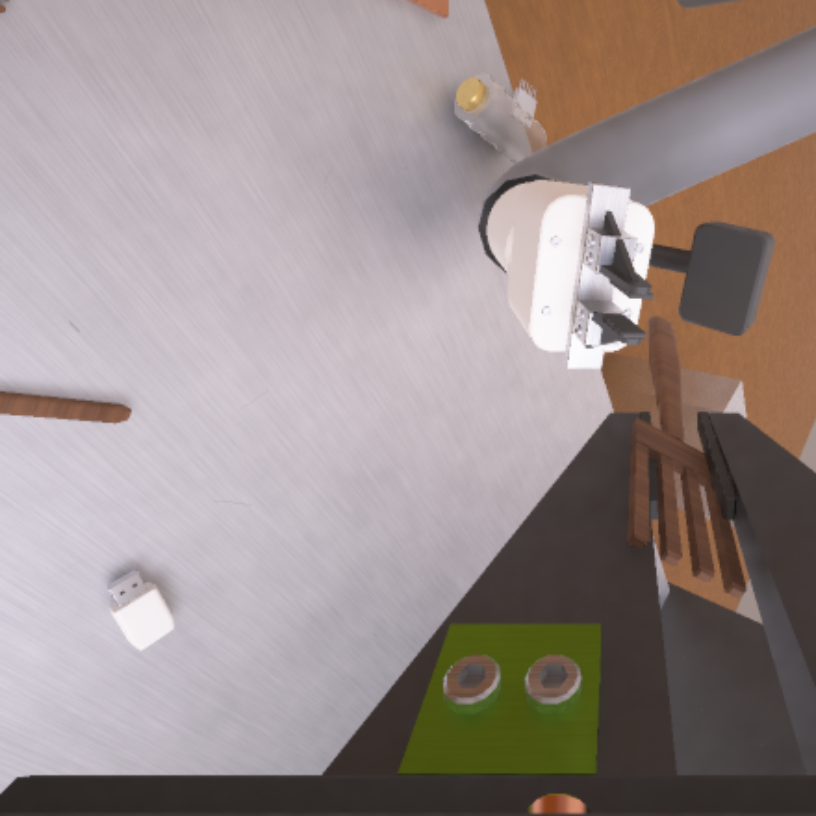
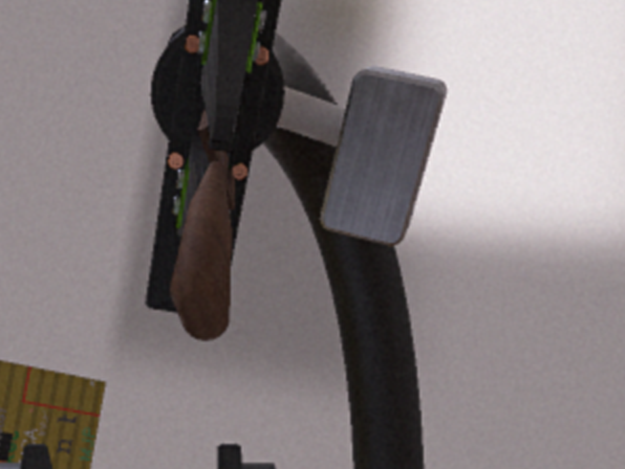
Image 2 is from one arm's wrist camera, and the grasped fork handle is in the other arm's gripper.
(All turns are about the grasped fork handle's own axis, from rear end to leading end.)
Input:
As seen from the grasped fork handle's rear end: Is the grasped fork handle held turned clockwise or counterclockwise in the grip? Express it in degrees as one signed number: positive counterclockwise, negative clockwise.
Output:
-29
